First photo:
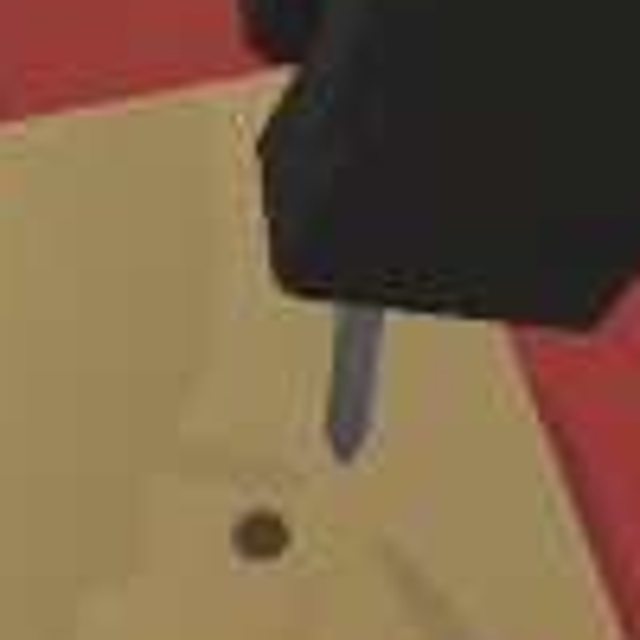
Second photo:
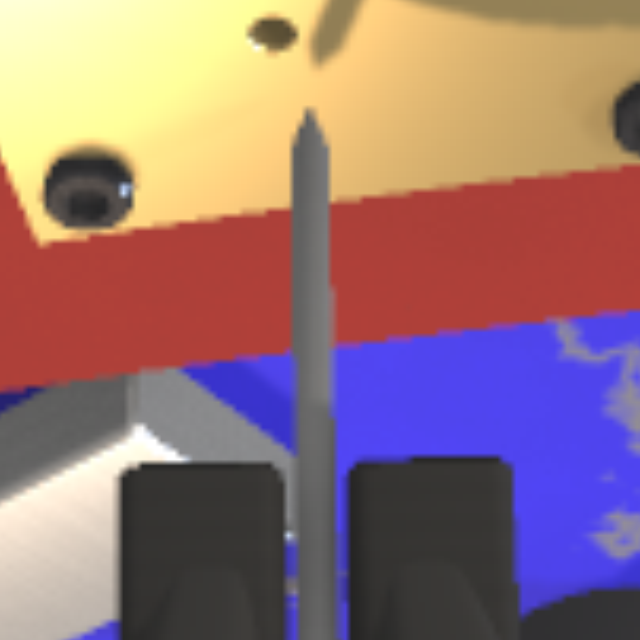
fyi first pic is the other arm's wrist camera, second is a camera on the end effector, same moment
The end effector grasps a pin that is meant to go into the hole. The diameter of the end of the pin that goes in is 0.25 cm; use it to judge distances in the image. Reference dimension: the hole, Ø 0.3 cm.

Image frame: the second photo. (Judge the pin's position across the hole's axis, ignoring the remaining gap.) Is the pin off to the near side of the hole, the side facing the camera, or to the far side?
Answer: far
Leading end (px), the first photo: (343, 465)
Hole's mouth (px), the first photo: (261, 534)
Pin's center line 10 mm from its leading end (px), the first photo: (354, 369)
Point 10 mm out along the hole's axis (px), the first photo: (267, 441)
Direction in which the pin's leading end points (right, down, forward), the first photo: [-0.04, 0.67, 0.74]
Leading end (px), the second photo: (309, 108)
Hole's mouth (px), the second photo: (272, 34)
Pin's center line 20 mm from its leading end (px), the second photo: (312, 331)
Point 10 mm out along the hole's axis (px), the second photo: (271, 138)
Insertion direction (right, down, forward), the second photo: [-0.06, -0.86, 0.51]
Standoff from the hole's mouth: 2.5 mm
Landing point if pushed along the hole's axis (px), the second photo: (309, 83)
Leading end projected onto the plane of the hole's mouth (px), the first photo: (340, 488)

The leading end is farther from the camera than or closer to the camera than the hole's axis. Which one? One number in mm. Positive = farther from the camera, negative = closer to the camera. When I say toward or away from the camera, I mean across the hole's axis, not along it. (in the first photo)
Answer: 3.3

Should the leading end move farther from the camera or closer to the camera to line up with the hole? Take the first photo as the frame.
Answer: Closer
